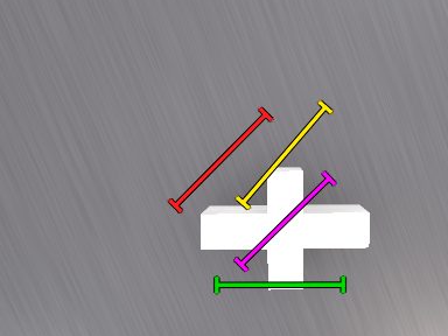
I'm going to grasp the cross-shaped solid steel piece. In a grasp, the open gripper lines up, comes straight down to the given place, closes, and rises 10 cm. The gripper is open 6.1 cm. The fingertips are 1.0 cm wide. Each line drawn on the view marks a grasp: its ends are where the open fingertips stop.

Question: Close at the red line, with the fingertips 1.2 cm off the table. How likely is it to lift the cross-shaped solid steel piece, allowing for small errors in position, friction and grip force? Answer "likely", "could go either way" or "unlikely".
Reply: unlikely
